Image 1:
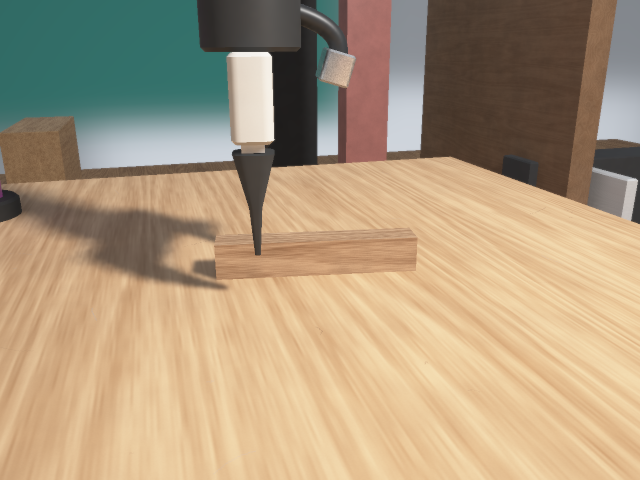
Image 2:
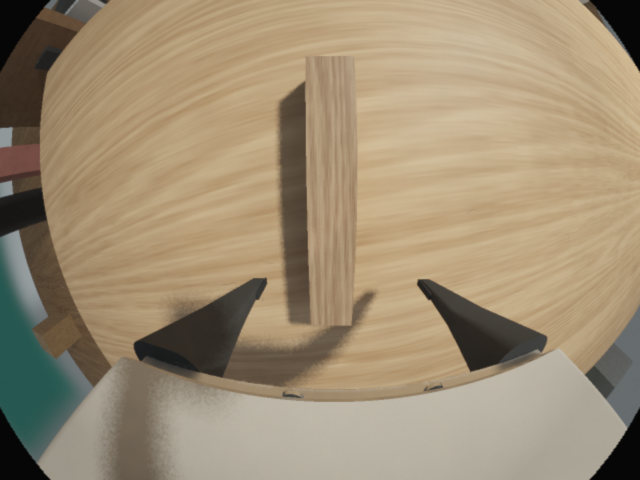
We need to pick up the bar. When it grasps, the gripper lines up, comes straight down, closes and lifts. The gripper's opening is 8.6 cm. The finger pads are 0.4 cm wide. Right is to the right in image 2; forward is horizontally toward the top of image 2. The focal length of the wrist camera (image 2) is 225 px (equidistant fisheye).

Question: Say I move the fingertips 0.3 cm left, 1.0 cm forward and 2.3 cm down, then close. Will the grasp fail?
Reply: No

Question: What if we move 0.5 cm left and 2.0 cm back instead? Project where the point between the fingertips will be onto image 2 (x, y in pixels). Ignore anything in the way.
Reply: (333, 312)

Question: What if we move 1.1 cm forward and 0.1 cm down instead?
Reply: (344, 264)

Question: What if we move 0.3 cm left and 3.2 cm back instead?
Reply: (337, 328)
